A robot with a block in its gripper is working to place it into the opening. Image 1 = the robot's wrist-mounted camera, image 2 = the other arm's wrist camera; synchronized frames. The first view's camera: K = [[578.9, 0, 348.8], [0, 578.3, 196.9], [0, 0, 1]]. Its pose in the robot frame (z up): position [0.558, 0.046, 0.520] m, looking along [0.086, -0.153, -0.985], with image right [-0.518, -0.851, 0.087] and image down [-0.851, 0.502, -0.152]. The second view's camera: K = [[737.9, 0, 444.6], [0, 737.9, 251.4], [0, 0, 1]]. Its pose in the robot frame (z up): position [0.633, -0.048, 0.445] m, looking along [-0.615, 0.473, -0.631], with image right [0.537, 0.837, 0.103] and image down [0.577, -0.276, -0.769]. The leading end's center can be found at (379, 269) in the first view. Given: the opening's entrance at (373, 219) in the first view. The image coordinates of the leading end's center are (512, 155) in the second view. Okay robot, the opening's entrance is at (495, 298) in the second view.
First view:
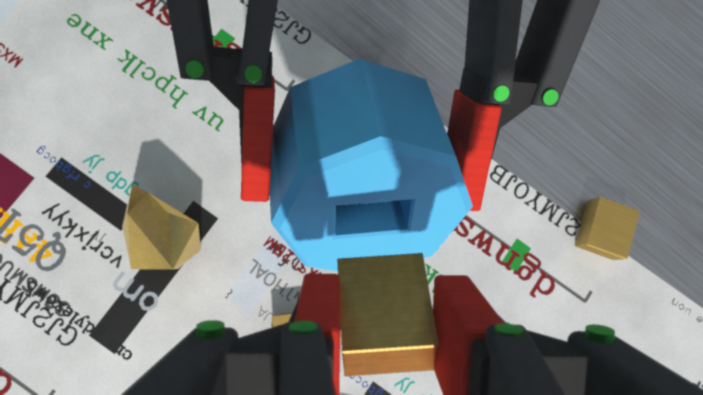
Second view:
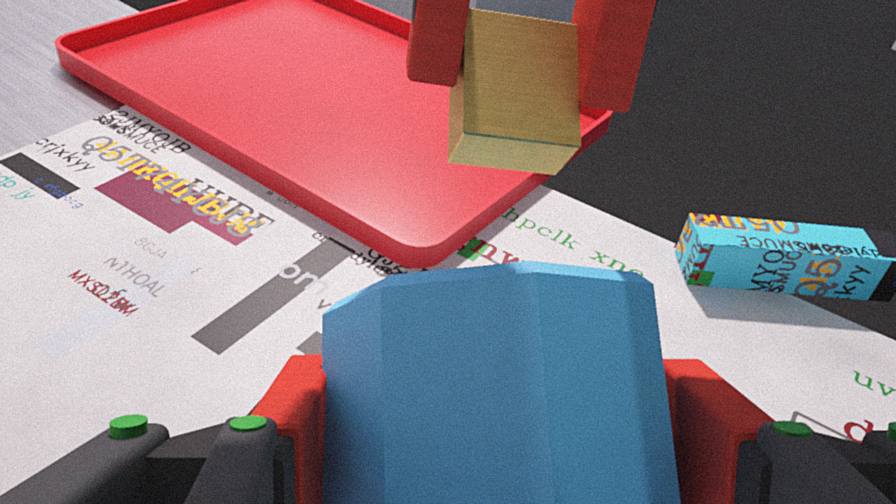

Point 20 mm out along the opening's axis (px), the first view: (385, 277)
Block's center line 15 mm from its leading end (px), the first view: (385, 323)
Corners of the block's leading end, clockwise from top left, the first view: (336, 257), (422, 251), (419, 279), (339, 285)
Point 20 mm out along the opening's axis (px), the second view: (488, 190)
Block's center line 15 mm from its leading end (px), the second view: (512, 79)
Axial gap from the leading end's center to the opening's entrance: 23.3 mm
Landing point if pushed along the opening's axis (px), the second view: (522, 287)
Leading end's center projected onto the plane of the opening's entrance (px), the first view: (365, 200)

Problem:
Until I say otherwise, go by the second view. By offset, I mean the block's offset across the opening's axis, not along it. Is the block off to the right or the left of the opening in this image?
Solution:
The right

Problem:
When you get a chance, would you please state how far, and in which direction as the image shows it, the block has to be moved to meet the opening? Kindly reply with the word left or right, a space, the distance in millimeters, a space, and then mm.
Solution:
left 4.7 mm

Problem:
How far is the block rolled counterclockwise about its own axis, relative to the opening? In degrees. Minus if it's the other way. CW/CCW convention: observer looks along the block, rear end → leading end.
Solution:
4

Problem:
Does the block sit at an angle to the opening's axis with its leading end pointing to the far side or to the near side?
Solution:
Near side

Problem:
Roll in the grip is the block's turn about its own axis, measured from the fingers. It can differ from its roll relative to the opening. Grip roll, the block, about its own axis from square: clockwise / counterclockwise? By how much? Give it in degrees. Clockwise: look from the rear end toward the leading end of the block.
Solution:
4° counterclockwise

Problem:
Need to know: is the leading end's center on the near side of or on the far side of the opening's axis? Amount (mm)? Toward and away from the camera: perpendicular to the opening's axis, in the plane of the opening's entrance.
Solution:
7.5 mm to the near side
